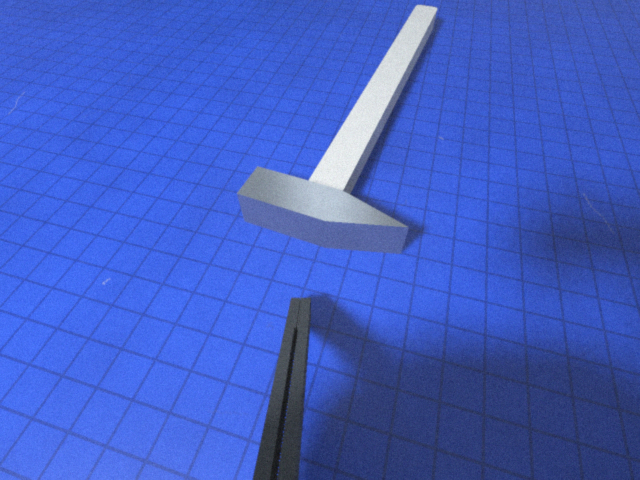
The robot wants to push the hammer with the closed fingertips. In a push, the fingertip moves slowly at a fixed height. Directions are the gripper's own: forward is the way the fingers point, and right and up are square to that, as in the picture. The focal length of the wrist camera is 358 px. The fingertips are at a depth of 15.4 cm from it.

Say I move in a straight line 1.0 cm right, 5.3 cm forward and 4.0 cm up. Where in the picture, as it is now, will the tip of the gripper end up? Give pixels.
(324, 195)

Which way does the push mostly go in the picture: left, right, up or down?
up

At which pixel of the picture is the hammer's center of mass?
(325, 183)

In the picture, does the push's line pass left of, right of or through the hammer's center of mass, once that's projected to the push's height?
Through it

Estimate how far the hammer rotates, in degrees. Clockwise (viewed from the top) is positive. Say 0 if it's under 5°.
0

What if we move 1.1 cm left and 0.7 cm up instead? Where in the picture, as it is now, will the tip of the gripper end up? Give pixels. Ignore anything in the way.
(274, 293)

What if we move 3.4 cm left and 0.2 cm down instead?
(222, 311)

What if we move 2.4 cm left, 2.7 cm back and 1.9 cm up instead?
(226, 294)
